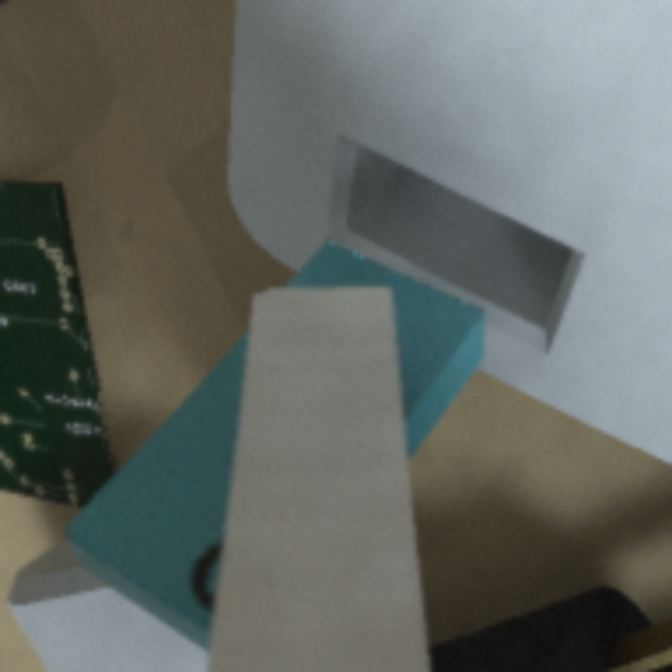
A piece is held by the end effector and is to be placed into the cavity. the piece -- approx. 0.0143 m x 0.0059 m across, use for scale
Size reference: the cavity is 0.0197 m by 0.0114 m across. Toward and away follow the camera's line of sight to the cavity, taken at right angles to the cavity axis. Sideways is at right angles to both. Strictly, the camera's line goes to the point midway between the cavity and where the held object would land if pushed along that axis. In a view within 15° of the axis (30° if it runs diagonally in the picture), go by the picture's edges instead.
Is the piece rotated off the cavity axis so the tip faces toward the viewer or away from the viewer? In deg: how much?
toward, 5 degrees
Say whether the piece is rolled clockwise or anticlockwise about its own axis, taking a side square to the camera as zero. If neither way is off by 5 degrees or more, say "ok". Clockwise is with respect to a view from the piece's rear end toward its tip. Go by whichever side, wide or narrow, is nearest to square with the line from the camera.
anticlockwise
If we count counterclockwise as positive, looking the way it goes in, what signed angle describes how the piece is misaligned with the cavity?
9°
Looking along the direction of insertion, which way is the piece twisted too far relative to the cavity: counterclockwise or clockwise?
counterclockwise
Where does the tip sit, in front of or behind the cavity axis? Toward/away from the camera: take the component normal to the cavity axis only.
in front
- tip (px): (407, 295)
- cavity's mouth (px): (445, 247)
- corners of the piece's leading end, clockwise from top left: (329, 237), (487, 308), (487, 352), (335, 282)
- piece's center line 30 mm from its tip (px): (166, 586)
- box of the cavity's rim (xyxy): [337, 149, 567, 340]
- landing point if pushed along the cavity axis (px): (448, 242)
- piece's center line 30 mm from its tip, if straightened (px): (176, 580)
